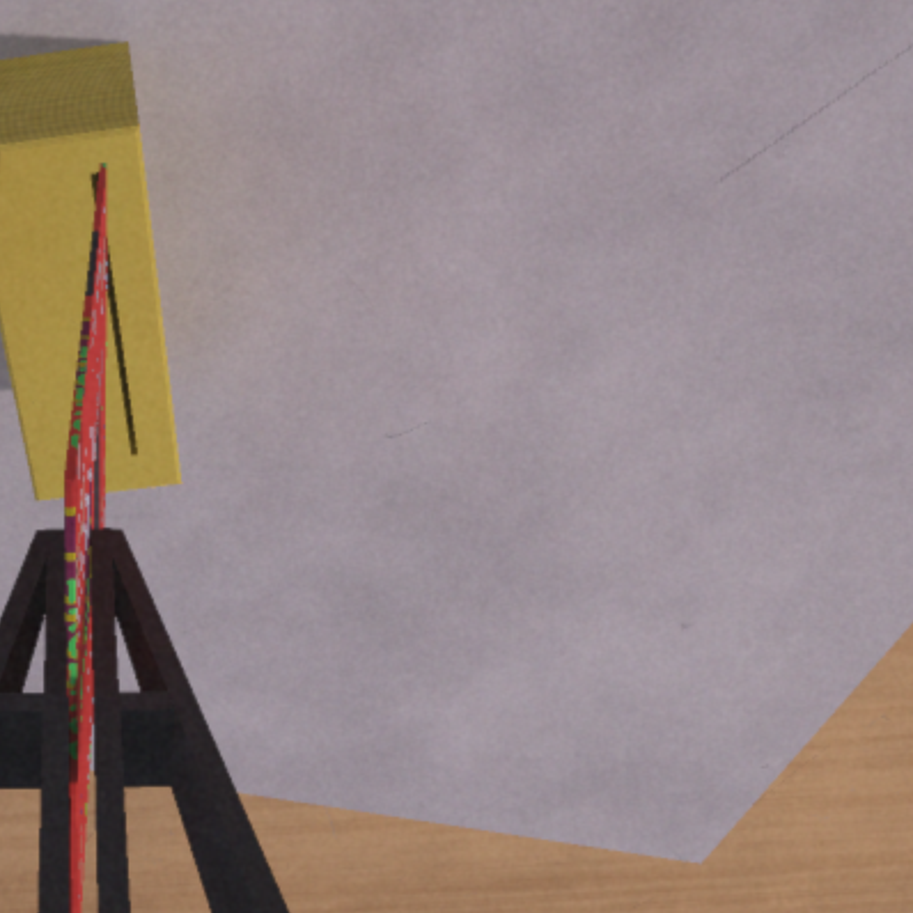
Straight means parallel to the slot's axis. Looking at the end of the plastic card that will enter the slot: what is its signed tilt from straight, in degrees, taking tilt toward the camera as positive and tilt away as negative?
-8°
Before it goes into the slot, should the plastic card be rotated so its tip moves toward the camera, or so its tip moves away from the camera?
It should be rotated so its tip moves toward the camera.
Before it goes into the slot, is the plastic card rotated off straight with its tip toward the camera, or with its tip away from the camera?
It's rotated with its tip away from the camera.
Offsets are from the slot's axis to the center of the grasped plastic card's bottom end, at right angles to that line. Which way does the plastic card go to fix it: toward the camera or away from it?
Away from the camera, 9.0 mm.
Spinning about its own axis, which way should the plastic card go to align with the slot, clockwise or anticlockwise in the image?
It should go anticlockwise.
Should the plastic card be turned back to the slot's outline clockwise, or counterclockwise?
counterclockwise
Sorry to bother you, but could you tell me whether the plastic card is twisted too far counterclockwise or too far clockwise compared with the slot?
Clockwise
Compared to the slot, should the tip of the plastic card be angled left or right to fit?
Left.
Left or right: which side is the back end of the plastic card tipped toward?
Left
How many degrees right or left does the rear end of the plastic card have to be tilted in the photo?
3° right.
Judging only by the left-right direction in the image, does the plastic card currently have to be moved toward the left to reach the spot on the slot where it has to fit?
No
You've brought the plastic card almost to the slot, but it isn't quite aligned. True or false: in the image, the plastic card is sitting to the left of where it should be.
True
